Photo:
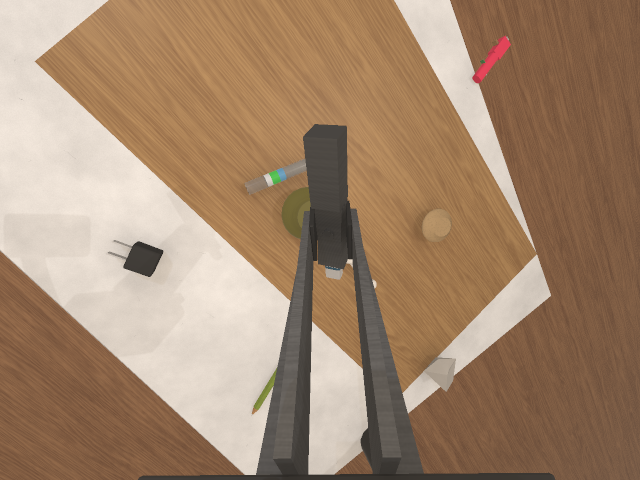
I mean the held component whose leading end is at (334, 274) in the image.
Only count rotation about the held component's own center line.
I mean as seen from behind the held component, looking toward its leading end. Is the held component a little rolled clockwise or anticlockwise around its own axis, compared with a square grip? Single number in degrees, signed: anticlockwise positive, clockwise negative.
-19
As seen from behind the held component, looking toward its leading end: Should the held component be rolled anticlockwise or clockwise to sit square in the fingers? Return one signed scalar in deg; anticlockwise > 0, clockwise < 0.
19
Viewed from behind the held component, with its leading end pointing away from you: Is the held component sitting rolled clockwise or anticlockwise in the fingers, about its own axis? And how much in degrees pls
19° clockwise
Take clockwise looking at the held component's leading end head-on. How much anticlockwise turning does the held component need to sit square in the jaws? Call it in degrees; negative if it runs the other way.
-19
